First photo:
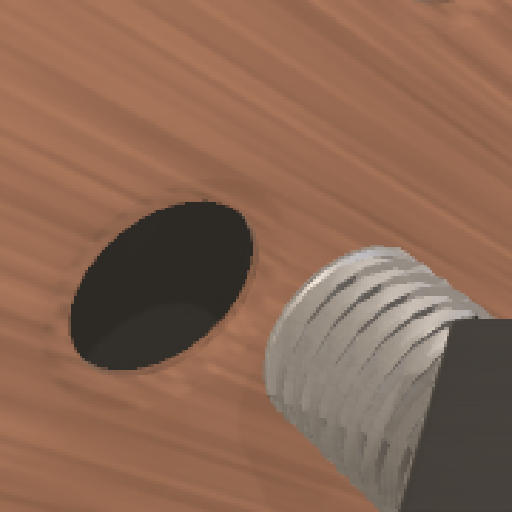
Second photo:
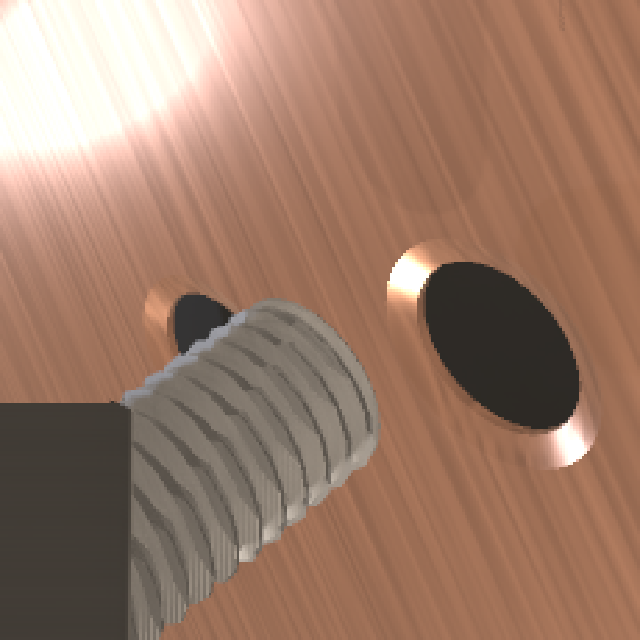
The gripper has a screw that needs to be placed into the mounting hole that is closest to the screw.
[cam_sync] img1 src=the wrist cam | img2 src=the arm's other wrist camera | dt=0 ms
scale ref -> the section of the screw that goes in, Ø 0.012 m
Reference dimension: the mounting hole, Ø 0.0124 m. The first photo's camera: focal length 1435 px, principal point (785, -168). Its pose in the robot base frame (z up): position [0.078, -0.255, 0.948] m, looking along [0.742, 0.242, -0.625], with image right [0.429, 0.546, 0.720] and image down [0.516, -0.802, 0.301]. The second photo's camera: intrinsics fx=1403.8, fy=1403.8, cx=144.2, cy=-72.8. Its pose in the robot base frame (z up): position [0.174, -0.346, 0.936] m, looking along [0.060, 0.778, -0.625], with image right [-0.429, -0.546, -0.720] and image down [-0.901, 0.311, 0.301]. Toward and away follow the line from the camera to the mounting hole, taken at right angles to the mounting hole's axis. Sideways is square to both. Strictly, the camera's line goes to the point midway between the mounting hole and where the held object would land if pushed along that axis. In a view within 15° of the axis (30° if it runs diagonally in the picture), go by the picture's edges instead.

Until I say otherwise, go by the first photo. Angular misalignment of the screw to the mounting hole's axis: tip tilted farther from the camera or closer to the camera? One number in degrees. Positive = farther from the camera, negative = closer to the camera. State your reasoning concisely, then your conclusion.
If it were straight, the screw would be seen about 48° from end-on
It's seen about 46° from end-on
Its rear end leans 48 - 46 = 2° closer to the camera, so its tip points farther from the camera
=> 2
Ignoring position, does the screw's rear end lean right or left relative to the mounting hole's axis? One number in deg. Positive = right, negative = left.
3
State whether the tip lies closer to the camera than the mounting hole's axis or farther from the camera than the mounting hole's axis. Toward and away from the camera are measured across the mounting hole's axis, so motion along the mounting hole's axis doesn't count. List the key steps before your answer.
The first photo: tip at (345, 331), mounting hole at (174, 295)
The second photo: tip at (312, 377), mounting hole at (487, 354)
Let g be the gap along the axis, d the offset away from the first photo's camera, and s the offset to the right in the first photo
s ≈ 5.6 mm
In the first photo it looks 8.8 mm out along the axis: 0.68 g + 0.74 d - 0.03 s = 8.8
In the second photo it looks 9.4 mm out along the axis: 0.75 g - 0.42 d + 0.51 s = 9.4
Solving: g = 10.2 mm, d = 2.7 mm
=> Farther
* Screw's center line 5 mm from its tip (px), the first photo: (390, 368)
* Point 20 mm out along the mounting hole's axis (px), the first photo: (336, 475)
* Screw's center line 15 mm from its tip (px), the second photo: (137, 514)
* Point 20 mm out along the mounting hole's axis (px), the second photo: (286, 528)
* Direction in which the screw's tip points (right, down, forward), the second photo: [0.74, -0.34, 0.58]
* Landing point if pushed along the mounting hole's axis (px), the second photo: (409, 302)
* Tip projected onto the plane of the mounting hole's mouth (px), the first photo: (265, 252)
